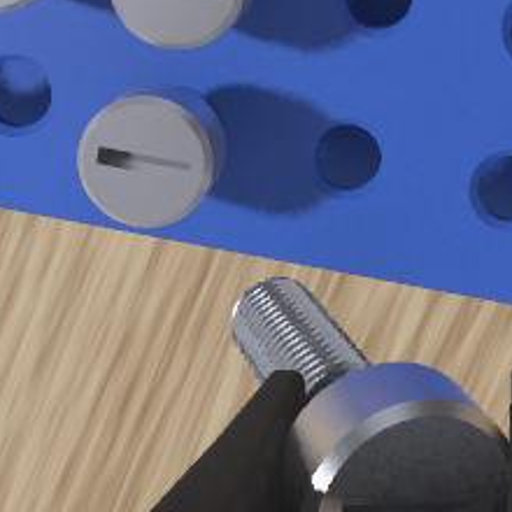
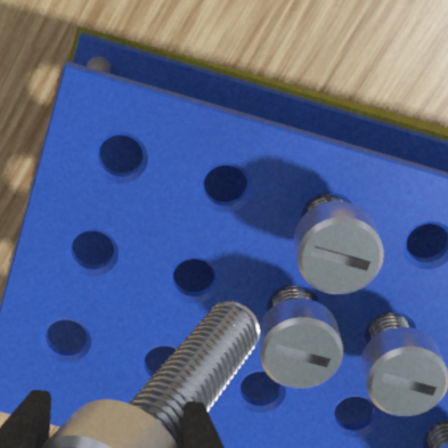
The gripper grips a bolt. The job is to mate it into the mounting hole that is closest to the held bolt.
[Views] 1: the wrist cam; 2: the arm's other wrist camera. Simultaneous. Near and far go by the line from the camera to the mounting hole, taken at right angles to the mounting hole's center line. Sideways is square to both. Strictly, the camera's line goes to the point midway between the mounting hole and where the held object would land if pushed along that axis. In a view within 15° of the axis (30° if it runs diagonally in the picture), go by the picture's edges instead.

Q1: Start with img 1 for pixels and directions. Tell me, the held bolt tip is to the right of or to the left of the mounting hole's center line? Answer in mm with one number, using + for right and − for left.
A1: 0.6
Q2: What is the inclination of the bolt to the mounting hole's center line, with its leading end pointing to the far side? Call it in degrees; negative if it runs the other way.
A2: 11.7
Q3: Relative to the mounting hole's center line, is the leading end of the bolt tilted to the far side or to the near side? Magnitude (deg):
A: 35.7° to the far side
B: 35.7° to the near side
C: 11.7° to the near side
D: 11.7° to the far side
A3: D
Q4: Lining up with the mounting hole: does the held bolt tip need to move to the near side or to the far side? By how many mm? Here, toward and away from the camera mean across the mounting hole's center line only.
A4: near side, 0.9 mm
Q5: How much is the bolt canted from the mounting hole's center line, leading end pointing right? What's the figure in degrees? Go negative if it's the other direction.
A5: -21.0
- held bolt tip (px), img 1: [272, 318]
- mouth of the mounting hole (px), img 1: [346, 159]
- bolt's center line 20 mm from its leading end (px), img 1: [335, 405]
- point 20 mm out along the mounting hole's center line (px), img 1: [322, 206]
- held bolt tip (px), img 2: [234, 326]
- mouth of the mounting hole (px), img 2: [225, 187]
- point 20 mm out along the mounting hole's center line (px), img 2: [228, 234]
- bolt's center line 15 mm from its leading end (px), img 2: [188, 382]
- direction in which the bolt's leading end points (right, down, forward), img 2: [0.40, -0.27, 0.88]
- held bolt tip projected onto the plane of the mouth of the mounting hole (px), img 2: [225, 182]
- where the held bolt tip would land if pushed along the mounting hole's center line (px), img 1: [347, 168]
